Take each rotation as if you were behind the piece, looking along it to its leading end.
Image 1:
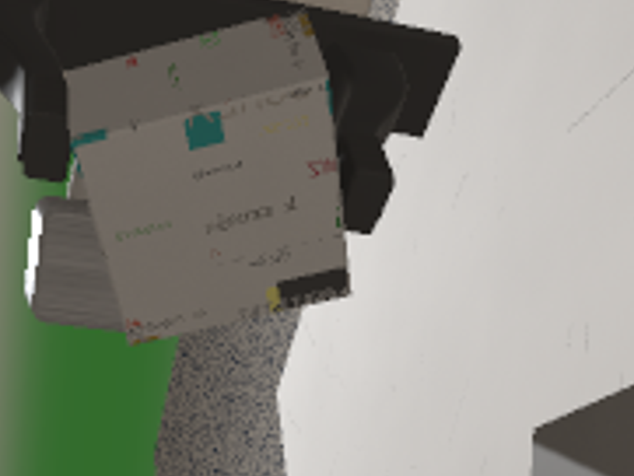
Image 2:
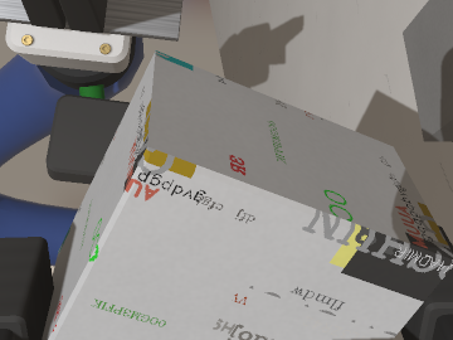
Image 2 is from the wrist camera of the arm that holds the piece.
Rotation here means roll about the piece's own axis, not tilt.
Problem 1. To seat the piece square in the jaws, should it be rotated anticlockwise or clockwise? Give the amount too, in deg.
Anticlockwise, 25.7°
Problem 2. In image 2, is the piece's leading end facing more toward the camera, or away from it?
Away
